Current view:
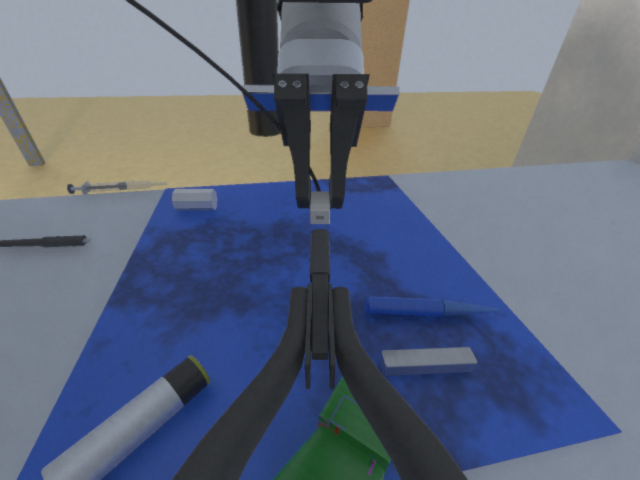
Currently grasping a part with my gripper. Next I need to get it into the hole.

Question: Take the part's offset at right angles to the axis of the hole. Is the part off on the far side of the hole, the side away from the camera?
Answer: Yes
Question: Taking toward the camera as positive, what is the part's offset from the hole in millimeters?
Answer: -1.2 mm
